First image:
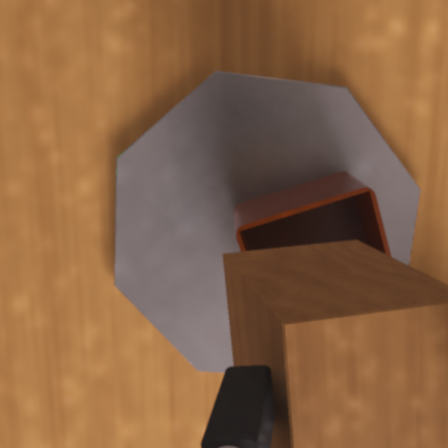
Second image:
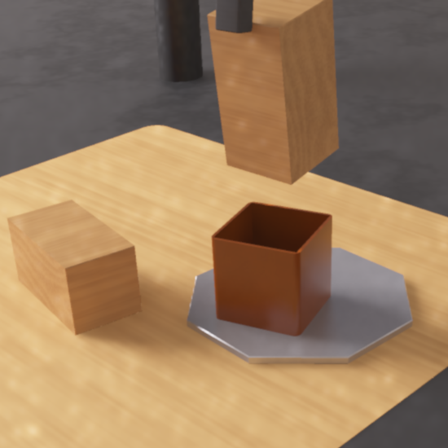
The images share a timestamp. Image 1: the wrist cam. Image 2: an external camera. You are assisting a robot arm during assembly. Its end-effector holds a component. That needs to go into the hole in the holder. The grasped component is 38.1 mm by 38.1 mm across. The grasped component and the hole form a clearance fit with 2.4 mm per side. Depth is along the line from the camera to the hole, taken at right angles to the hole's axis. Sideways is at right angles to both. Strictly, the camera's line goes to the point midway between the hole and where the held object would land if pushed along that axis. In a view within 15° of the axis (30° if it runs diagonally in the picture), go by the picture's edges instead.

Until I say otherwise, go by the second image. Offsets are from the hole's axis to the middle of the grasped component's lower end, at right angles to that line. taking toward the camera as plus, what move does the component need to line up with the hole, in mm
+11 mm

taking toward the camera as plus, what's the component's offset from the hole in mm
-11 mm

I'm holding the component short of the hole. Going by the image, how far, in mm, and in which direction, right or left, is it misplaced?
5 mm, right

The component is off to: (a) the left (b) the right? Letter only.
b

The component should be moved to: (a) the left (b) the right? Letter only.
a

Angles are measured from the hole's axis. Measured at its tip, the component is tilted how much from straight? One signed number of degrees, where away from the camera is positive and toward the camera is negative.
+8°

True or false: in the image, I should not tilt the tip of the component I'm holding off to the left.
False

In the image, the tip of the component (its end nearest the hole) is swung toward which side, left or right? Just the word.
right

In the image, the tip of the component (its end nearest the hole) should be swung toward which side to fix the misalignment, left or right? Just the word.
left

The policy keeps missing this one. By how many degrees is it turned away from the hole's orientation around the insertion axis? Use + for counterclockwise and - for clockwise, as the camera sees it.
-13°

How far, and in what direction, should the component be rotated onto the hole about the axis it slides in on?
13 degrees counterclockwise

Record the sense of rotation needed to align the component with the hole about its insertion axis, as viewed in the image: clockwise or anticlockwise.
anticlockwise
